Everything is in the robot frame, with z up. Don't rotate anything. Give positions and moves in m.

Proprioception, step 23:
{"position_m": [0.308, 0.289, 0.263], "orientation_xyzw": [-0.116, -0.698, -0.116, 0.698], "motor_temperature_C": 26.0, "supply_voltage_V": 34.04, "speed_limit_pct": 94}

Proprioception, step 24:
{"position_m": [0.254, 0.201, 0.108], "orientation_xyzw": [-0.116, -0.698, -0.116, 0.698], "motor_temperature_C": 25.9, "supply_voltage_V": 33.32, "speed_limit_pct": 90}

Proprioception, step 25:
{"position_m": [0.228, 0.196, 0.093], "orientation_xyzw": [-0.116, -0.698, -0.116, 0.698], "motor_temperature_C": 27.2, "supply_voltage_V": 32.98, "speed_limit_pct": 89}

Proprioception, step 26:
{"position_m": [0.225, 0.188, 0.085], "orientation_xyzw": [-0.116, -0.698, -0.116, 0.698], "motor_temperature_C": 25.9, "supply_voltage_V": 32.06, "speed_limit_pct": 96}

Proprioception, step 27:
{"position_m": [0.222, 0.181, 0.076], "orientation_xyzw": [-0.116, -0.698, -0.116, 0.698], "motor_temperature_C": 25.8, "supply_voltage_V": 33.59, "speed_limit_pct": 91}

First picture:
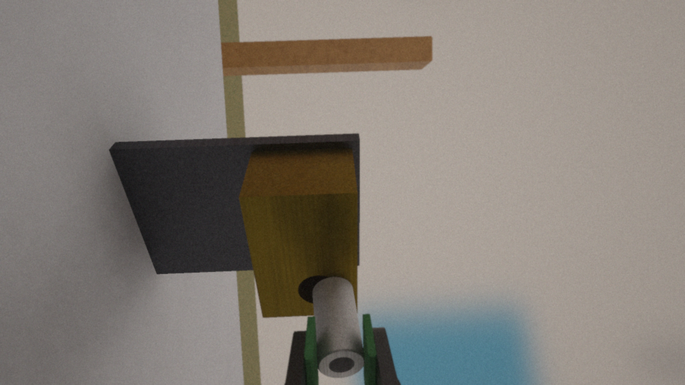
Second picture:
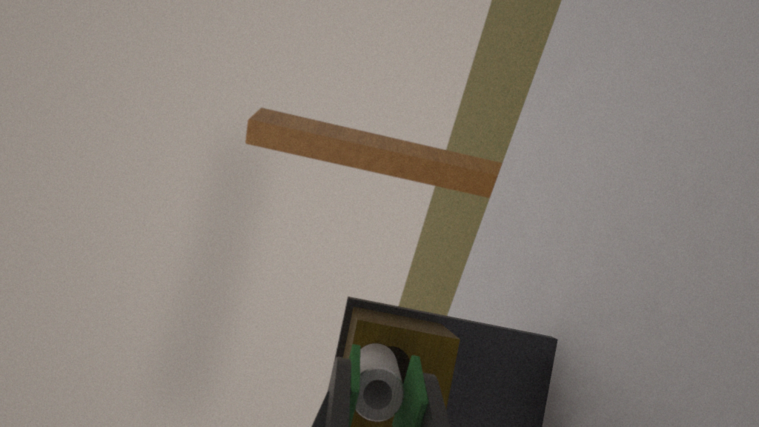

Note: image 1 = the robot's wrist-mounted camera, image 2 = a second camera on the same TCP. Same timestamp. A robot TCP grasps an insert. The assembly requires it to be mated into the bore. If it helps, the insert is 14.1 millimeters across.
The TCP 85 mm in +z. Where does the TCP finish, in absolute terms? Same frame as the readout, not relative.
[0.222, 0.181, 0.161]
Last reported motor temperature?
25.8 C
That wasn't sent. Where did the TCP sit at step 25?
[0.228, 0.196, 0.093]
